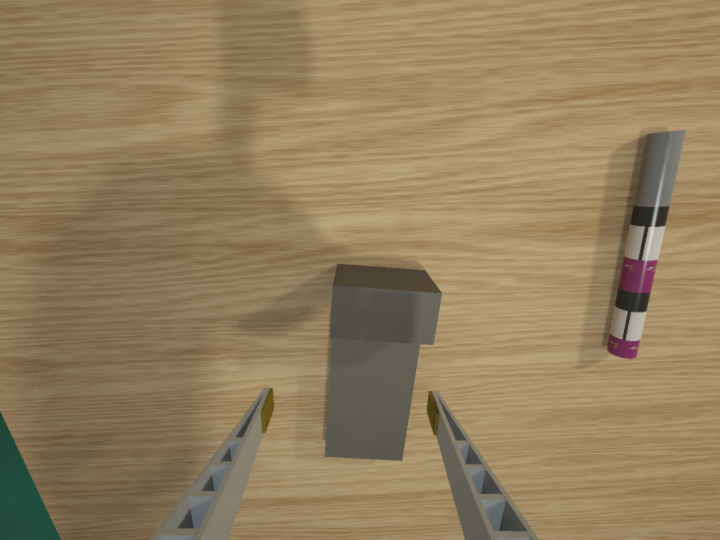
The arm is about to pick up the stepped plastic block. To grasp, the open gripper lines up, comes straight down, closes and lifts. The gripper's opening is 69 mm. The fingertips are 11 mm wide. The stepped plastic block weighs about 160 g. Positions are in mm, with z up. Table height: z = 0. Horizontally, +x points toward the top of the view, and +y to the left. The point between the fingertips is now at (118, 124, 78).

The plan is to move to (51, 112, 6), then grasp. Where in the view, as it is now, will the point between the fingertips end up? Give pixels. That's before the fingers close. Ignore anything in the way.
(369, 407)

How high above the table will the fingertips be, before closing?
6 mm

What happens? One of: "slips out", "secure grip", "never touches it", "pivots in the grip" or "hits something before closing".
secure grip
